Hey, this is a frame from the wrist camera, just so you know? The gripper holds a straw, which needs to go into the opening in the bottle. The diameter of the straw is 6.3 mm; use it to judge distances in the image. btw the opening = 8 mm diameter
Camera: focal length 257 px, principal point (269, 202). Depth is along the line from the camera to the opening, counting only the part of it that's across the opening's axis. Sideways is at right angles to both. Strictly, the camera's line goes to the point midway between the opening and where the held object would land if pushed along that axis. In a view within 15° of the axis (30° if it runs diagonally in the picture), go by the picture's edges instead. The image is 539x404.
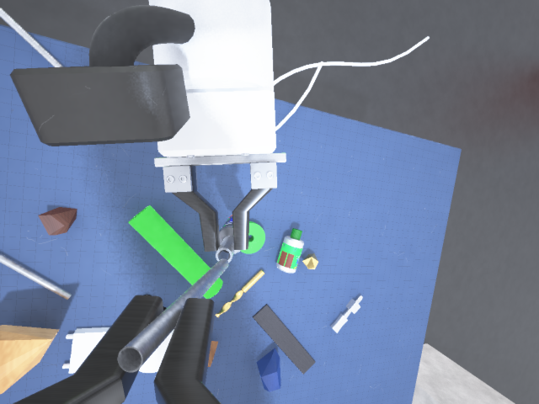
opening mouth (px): (224, 255)
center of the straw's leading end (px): (223, 264)
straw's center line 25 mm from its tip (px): (211, 276)
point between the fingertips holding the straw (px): (174, 309)
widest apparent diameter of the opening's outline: 12 px
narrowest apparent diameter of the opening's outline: 12 px
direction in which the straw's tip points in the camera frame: [0.07, -0.01, 1.00]
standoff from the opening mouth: 15 mm
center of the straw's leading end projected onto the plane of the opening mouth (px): (226, 255)
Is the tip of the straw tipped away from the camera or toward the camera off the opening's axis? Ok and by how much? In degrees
away, 4°
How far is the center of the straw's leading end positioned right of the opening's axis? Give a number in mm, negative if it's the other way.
2
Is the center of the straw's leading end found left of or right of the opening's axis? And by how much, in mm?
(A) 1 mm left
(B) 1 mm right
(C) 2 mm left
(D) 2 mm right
D
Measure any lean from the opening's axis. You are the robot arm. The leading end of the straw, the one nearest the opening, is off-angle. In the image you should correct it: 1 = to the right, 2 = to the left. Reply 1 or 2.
2
